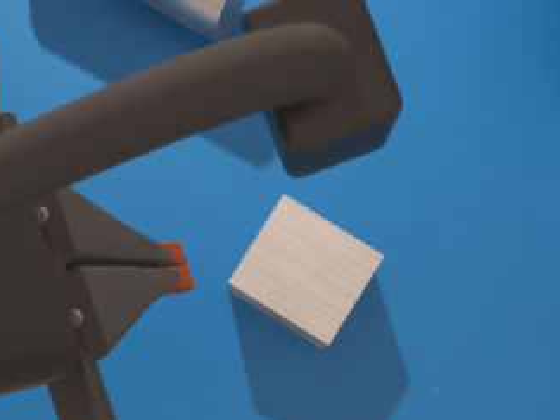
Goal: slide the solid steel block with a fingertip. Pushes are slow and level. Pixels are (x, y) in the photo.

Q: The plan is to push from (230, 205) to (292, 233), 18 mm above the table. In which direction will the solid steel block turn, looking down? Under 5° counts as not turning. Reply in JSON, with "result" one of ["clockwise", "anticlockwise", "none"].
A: {"result": "clockwise"}
